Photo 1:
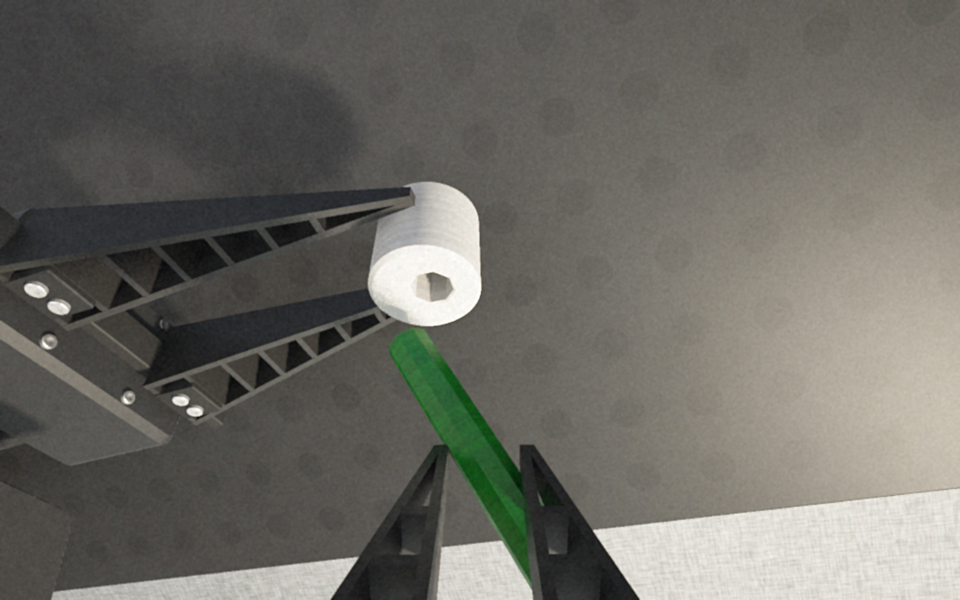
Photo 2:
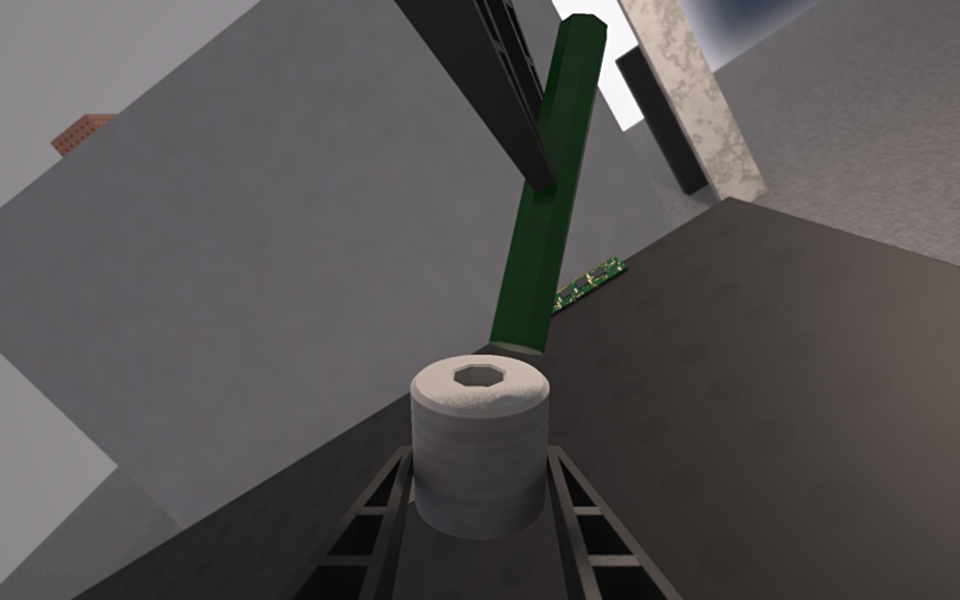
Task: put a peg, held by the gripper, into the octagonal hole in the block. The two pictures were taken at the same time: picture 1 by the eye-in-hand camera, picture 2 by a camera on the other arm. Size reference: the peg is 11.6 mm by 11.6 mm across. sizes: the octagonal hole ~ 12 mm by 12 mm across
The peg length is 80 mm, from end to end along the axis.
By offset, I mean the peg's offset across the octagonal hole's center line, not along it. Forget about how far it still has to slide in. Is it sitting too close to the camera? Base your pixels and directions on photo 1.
No
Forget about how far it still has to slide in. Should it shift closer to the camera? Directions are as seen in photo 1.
Yes
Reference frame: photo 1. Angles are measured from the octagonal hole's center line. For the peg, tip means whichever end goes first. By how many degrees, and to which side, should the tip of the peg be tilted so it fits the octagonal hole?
30° to the right
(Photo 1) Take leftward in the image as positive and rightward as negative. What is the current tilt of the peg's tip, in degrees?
30°
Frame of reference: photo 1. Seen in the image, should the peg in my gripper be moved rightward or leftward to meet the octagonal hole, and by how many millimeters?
Rightward, 6 mm
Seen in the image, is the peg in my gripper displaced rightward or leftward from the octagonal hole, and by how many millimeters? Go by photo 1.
Leftward, 6 mm
